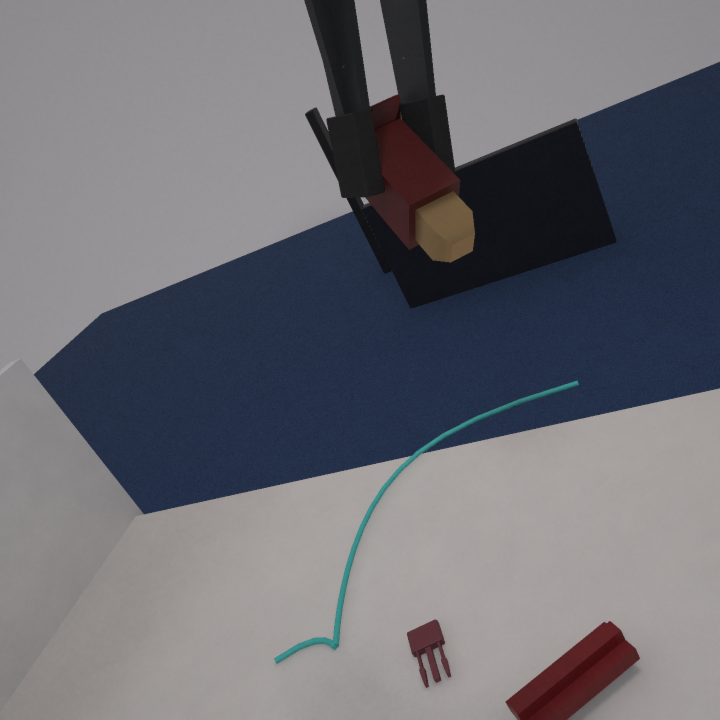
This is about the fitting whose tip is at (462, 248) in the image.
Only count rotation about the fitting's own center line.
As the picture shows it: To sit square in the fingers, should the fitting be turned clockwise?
Yes
